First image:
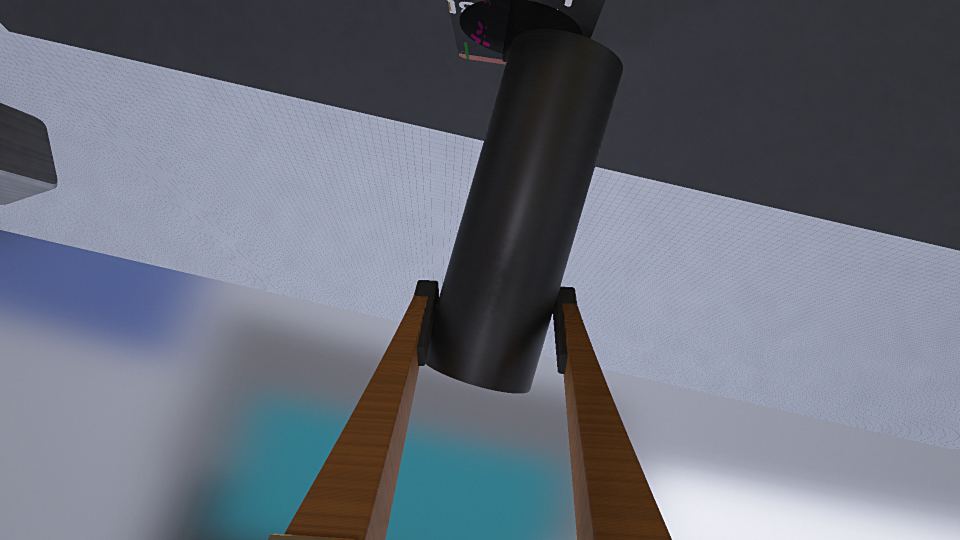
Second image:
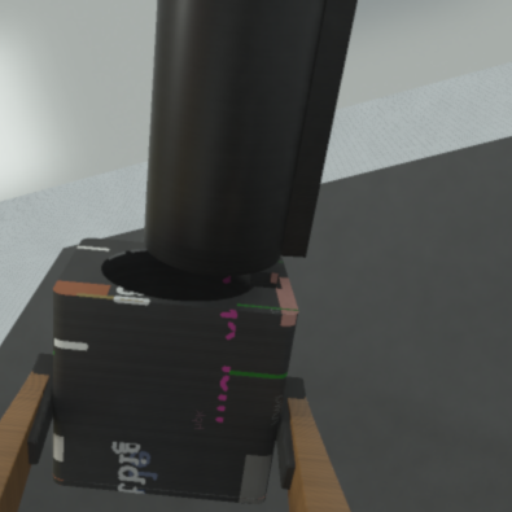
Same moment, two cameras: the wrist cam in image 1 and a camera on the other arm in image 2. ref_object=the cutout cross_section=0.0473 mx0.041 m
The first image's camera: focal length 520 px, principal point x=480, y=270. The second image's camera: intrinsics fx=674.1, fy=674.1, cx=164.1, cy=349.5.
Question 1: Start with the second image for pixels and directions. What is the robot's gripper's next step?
Swing the held piece's back end 7° further from the camera, pivoting on its tip. Turn it 4° clockwise, as seen from its back end. Move the held piece 8 mm to the left and 17 mm nearer to the camera. Then push it straight in.
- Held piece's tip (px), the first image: x=566, y=58
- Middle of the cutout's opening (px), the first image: x=520, y=31
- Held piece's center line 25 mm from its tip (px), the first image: x=546, y=128
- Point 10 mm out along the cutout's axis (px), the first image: x=515, y=61
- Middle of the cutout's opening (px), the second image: x=178, y=271
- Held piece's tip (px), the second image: x=212, y=244
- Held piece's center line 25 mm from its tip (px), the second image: x=222, y=157
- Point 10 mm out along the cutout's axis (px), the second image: x=182, y=235
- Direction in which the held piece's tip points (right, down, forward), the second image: [-0.07, 0.84, 0.54]
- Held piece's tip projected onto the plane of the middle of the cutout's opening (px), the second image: x=211, y=254
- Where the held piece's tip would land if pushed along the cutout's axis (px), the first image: x=568, y=50
